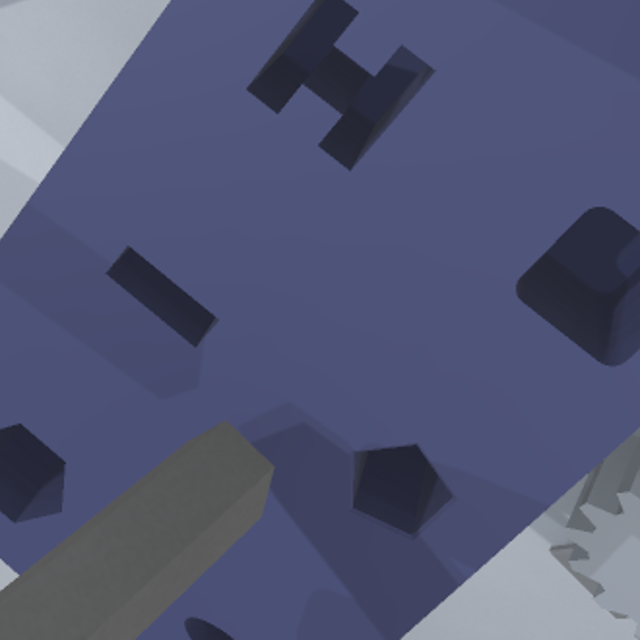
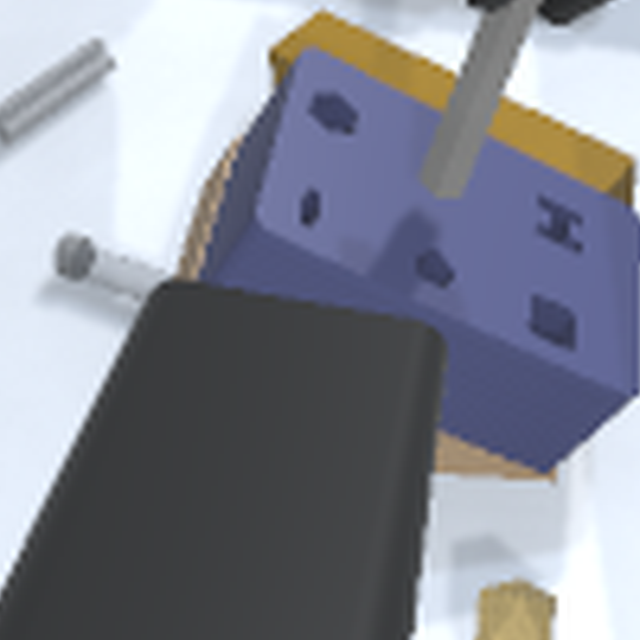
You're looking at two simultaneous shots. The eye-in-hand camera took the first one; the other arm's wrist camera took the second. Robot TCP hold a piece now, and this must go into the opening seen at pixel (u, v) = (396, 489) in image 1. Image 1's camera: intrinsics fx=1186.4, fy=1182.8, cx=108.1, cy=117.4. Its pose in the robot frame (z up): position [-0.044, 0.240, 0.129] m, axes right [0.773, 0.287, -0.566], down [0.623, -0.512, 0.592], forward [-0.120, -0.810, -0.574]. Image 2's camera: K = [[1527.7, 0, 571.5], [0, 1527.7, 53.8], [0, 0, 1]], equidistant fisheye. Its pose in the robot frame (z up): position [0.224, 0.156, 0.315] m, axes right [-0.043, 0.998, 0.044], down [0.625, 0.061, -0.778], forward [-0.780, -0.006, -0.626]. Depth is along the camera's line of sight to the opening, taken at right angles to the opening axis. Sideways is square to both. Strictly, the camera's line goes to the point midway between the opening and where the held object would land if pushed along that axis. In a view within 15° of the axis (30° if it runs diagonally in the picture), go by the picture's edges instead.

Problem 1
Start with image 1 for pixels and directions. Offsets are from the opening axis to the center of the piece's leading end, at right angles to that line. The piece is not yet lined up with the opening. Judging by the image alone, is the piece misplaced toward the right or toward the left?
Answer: Toward the left
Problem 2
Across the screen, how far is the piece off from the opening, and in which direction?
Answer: 16.6 mm to the left
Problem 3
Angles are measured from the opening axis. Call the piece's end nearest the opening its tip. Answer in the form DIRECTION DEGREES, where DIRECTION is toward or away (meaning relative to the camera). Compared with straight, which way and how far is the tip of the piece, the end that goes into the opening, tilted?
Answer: toward 6.3
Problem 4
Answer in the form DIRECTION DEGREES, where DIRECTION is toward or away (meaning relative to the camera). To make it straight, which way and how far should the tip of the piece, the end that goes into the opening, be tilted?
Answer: away 6.3
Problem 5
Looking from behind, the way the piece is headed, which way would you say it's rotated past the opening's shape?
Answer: Counterclockwise.
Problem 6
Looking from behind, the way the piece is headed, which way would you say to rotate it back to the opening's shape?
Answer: Clockwise.
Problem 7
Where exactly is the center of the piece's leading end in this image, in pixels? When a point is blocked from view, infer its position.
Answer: [230, 469]
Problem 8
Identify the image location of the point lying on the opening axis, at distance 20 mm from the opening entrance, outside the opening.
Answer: [370, 605]
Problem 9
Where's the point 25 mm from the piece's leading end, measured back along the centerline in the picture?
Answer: [78, 602]
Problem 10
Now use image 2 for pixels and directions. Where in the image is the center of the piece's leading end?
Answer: [440, 185]
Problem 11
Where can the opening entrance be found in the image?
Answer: [434, 267]
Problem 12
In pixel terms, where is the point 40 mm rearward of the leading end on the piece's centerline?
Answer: [500, 36]
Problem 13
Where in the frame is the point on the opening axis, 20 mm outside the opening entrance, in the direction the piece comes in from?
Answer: [480, 216]
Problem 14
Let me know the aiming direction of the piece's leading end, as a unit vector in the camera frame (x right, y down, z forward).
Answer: [-0.36, 0.84, 0.40]
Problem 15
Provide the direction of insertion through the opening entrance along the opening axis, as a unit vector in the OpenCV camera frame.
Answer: [-0.54, 0.64, 0.54]
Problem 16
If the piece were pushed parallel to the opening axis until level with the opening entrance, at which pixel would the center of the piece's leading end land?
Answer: [421, 208]
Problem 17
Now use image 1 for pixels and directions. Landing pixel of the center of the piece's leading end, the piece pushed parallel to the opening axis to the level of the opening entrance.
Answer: [250, 427]
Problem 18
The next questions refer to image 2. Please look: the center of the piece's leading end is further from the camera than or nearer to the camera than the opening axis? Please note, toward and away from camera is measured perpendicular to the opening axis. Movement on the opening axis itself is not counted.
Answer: Further
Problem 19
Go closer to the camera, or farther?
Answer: Closer.
